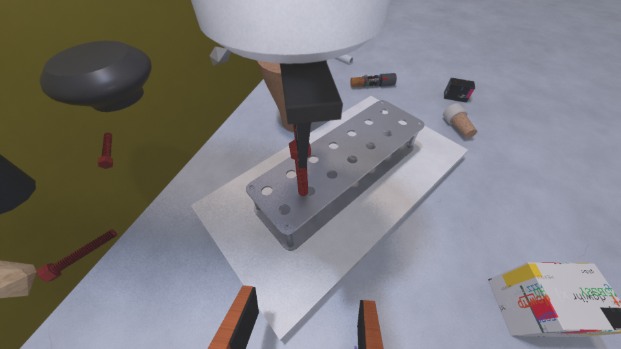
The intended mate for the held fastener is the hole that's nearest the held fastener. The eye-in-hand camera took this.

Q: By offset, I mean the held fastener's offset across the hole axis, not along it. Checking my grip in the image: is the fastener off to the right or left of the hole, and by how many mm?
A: Left, 4.9 mm

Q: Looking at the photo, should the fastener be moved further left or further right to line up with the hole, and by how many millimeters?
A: Further right, 4.9 mm
